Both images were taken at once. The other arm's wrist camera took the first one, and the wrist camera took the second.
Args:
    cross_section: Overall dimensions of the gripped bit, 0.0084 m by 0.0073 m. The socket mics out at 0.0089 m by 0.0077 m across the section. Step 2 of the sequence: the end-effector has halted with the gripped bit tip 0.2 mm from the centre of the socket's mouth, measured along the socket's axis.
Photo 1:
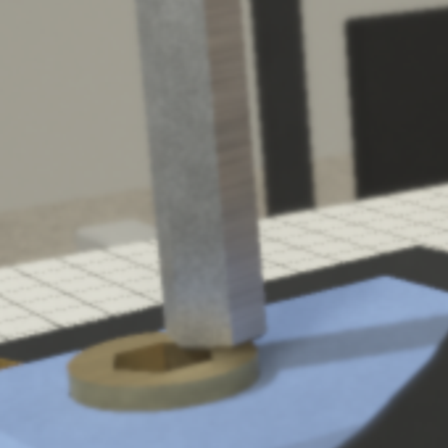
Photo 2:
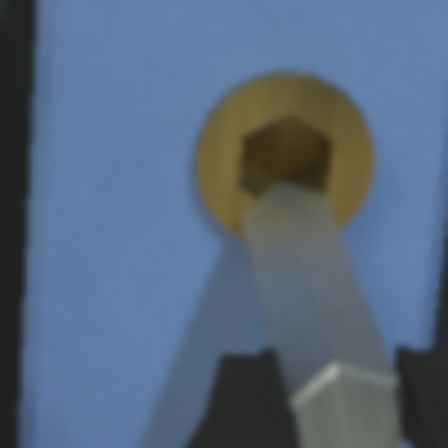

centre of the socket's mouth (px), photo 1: [162, 357]
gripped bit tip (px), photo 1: [216, 339]
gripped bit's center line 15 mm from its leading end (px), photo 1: [201, 158]
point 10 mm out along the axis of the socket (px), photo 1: [151, 234]
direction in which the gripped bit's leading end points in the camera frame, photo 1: [0.05, 0.97, 0.24]
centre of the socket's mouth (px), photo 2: [285, 164]
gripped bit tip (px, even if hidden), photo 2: [287, 227]
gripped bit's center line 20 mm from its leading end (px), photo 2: [311, 303]
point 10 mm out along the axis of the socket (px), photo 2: [297, 196]
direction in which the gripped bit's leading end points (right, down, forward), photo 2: [-0.01, -0.36, 0.93]
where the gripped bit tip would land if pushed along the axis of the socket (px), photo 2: [286, 226]
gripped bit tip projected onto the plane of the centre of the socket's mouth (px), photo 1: [217, 340]

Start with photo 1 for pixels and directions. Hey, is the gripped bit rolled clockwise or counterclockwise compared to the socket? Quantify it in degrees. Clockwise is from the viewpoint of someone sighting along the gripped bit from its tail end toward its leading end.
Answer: 16° counterclockwise

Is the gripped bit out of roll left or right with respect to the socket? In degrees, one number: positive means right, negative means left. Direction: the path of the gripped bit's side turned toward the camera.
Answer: 16

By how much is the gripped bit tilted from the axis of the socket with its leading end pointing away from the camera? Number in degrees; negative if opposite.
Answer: 0

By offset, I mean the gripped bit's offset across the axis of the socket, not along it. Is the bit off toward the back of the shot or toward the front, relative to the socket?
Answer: Toward the back

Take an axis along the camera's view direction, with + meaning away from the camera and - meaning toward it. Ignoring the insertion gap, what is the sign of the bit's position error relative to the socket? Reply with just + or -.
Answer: +

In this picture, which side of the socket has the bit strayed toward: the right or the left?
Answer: It has strayed toward the right.

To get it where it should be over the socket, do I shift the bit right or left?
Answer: left
